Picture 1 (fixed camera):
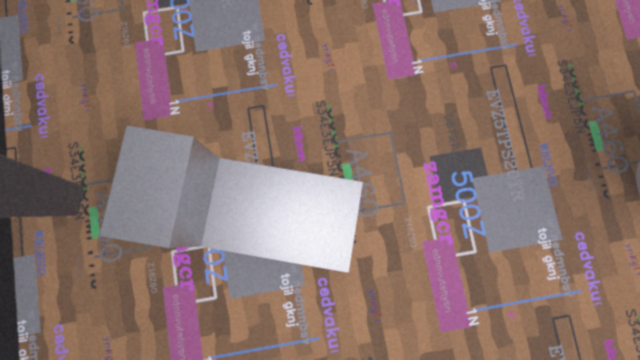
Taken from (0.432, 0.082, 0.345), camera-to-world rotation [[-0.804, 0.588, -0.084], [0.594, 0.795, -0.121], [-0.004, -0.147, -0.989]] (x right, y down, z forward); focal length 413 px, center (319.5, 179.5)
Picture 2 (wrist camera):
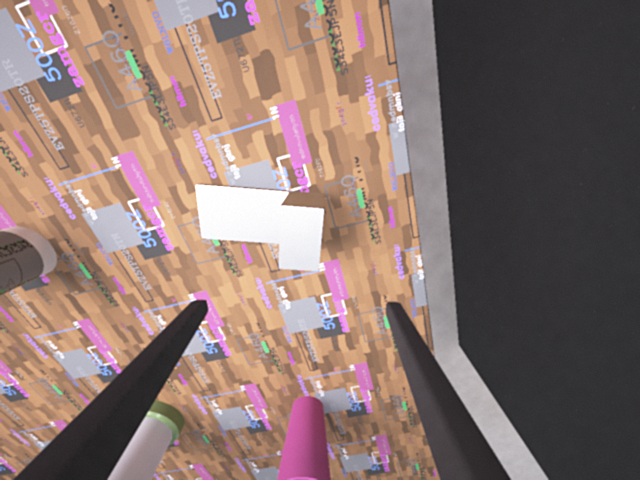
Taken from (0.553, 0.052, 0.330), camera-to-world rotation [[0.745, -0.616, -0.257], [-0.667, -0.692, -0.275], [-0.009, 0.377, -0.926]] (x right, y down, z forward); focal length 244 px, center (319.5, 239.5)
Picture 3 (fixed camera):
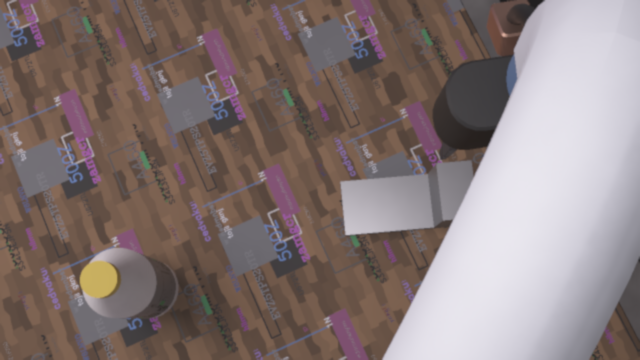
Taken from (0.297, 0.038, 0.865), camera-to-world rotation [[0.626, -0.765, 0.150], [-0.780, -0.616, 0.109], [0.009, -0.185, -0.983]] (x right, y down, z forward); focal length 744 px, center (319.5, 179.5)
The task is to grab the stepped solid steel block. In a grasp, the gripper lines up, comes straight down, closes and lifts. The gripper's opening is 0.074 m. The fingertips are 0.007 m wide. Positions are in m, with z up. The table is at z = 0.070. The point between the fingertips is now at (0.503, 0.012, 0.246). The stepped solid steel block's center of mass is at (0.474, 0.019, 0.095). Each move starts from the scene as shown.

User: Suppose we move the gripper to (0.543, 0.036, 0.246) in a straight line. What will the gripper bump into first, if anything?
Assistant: Nothing

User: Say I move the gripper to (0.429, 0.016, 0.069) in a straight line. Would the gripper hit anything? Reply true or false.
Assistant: true

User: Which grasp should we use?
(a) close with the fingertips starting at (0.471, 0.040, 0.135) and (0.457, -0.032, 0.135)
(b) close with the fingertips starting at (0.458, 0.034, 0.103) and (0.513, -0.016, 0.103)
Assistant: (b)

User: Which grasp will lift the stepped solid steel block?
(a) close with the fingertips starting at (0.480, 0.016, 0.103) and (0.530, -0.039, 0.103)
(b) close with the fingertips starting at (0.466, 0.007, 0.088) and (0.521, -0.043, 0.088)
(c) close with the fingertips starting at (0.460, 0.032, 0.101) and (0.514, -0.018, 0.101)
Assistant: (c)

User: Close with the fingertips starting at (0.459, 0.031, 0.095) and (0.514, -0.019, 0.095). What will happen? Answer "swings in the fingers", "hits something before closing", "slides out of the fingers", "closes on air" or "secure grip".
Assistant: secure grip

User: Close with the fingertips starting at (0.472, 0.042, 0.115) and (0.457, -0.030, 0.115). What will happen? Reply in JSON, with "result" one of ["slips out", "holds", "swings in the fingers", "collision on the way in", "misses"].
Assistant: {"result": "slips out"}

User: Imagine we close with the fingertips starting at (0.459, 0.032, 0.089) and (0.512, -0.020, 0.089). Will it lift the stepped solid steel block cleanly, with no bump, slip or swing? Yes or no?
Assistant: Yes

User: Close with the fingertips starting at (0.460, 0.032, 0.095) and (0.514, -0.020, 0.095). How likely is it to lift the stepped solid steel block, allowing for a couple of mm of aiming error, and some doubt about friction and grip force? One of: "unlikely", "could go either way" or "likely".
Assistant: likely
